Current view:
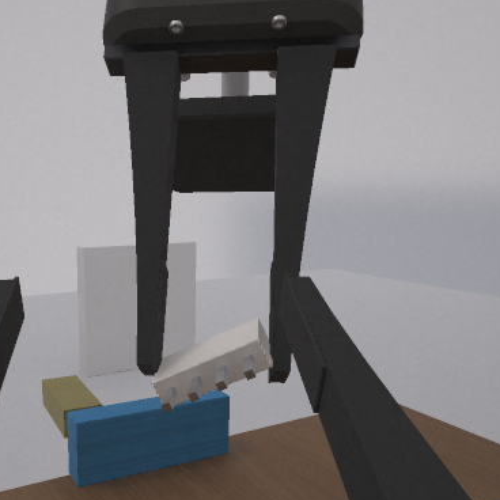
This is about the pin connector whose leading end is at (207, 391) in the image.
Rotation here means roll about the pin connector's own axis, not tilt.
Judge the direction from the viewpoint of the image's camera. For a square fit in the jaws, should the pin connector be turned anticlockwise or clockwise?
clockwise
